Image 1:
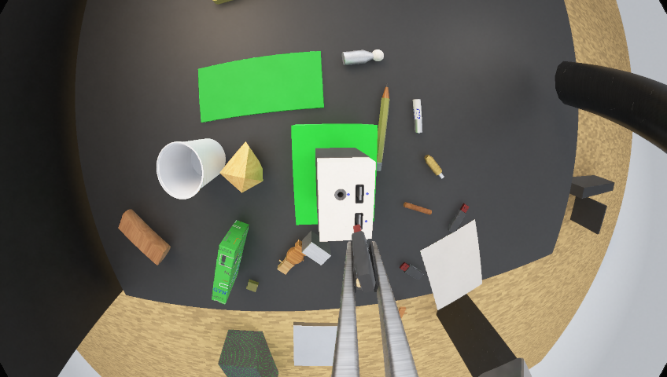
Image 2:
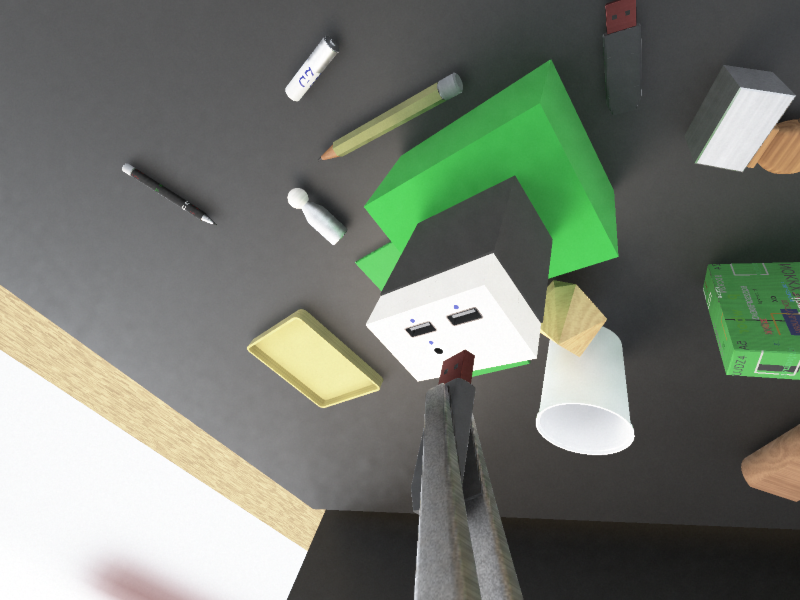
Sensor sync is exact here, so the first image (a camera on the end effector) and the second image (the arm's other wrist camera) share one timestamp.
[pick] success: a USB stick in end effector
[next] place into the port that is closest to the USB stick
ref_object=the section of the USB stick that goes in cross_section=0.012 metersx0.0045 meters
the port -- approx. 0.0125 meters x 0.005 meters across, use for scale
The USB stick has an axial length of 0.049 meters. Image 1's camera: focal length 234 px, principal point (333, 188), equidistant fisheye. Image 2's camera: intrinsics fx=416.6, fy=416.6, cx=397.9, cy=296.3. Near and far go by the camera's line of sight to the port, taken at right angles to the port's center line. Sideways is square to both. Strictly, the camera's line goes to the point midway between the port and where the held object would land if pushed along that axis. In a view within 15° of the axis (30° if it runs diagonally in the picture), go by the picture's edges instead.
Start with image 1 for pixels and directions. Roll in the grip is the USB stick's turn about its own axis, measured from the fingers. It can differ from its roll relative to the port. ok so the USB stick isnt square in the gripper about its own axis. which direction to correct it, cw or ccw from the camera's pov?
cw
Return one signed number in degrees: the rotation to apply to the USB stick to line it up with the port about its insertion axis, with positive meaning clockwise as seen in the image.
16
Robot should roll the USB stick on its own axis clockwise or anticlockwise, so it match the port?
clockwise
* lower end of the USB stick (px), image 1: (358, 232)
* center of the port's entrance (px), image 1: (358, 221)
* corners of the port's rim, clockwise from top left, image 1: (355, 213), (362, 213), (361, 229), (354, 229)
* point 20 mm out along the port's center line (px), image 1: (364, 234)
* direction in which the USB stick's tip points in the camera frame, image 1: [0.02, -0.30, 0.95]
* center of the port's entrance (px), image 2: (464, 316)
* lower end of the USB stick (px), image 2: (458, 358)
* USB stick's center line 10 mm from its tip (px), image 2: (454, 383)
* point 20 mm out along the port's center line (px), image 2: (451, 358)
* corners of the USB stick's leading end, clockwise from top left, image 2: (442, 360), (465, 348), (475, 355), (452, 367)
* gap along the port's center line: 16.9 mm
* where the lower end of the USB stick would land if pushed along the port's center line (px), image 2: (468, 322)
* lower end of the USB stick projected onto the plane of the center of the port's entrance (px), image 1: (354, 221)
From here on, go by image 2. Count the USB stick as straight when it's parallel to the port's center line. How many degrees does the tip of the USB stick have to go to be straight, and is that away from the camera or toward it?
4°, away from the camera
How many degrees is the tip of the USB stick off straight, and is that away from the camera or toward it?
4°, toward the camera
